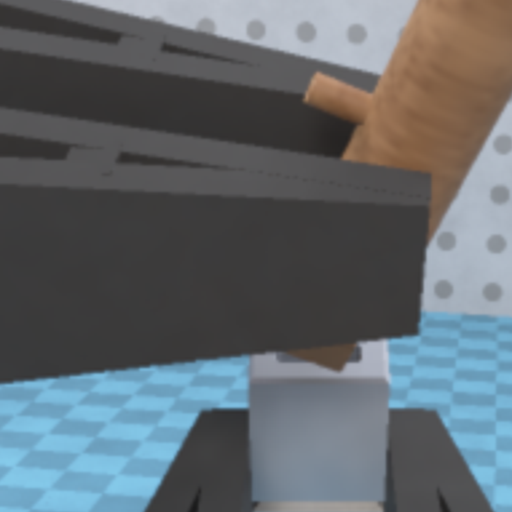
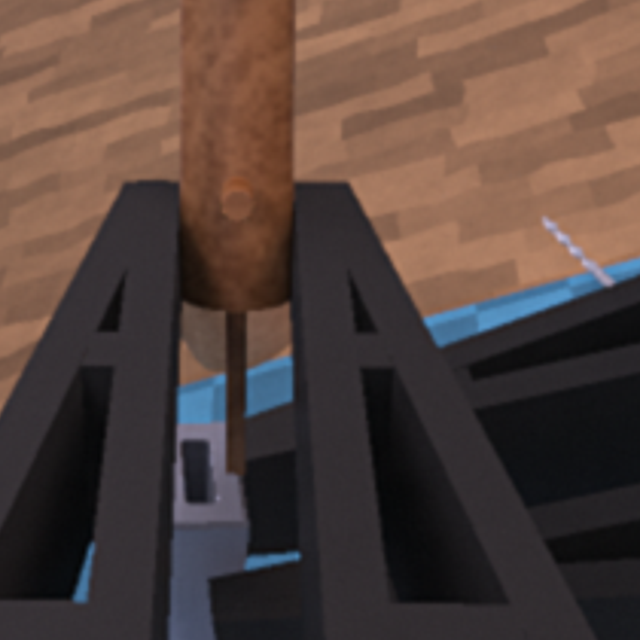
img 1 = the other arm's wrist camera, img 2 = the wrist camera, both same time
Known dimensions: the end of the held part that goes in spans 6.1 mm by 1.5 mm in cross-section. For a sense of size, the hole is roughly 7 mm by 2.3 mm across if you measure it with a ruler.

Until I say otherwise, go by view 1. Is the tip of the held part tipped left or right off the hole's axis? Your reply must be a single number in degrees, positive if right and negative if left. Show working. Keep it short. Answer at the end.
Tip at x=306, y=355
20 mm back along its center line: x=409, y=155
If it were straight, that would be at x=305, y=139
The difference has a component of 104.8 px right
At about 14.24 px/mm, that's 104.8 / 14.24 = 7.4 mm
Its tail end leans asin(7.4 / 20) = 22° that way, so its tip points left
So: -22
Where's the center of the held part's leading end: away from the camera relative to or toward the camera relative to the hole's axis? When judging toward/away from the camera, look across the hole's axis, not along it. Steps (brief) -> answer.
View 1: tip at x=306, y=355, hole at x=318, y=353
View 2: tip at x=235, y=459, hole at x=198, y=470
Let g be the gap along the axis, d the offset away from view 1's camera, and s the offset to the right in view 1
s ≈ -1.0 mm
In view 1 it looks -0.2 mm out along the axis: 0.76 g + 0.65 d = -0.2
In view 2 it looks 2.8 mm across the axis (right is positive): -0.99 d - 0.11 s = 2.8
Solving: g = 2.1 mm, d = -2.7 mm
So: toward
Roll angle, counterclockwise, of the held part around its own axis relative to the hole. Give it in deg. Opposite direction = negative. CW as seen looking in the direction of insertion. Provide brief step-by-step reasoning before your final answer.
Across its tip, its midline runs from x=270, y=342 to x=342, y=368
Matched to the hole, that would run from x=270, y=344 to x=342, y=366
So it's rolled about 5° clockwise
So: -5
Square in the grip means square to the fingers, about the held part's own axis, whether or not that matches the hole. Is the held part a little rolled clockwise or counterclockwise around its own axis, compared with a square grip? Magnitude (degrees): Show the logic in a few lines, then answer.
Across its tip, its midline runs from x=270, y=342 to x=342, y=368
Square in the fingers, that would run from x=270, y=342 to x=342, y=368
So it's rolled about 0°
So: 0 degrees
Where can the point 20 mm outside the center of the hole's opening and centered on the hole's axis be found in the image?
x=319, y=143
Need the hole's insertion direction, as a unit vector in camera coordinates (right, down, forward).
[0.00, 0.74, 0.68]
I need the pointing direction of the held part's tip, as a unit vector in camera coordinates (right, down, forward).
[-0.37, 0.69, 0.62]
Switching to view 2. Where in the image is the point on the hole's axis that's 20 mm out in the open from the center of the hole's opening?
x=208, y=265
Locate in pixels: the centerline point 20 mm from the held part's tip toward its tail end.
x=236, y=205
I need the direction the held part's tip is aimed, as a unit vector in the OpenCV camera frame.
[0.00, 0.98, 0.20]
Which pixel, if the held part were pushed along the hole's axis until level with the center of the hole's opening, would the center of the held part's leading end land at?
x=234, y=478
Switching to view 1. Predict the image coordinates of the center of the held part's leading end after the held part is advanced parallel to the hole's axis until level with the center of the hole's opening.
x=306, y=374
